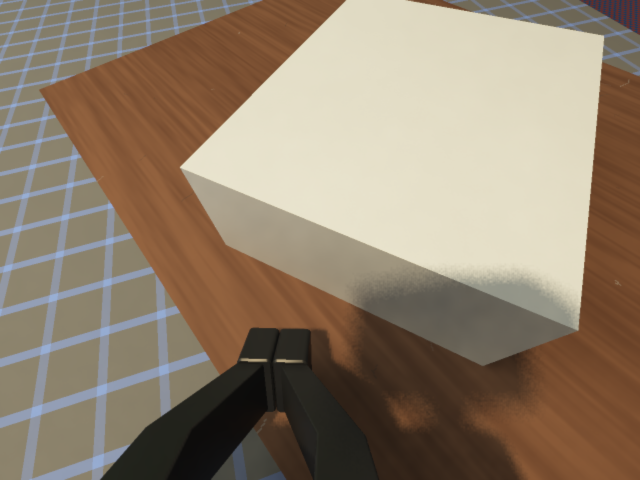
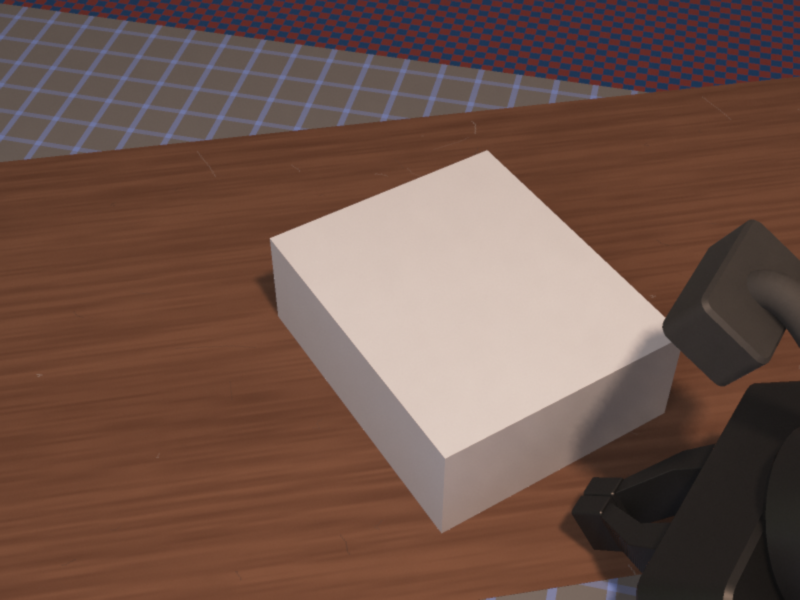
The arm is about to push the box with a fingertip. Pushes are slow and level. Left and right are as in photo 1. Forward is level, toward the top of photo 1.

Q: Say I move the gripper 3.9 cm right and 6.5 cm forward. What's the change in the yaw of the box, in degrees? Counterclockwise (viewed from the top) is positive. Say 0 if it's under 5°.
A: 0

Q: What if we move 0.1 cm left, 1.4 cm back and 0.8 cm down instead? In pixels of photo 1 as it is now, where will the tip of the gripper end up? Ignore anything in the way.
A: [280, 398]

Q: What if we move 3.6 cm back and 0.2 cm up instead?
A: [273, 477]

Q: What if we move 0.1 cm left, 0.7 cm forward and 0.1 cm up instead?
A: [281, 333]
